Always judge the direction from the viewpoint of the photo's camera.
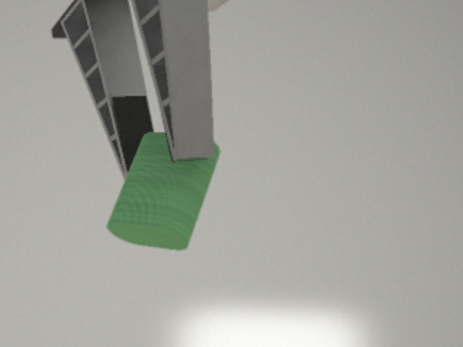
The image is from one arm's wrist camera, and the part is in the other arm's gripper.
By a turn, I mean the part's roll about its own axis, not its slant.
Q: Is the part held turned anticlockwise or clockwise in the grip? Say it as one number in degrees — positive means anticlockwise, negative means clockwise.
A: -31
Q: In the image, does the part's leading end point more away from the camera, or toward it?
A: Toward
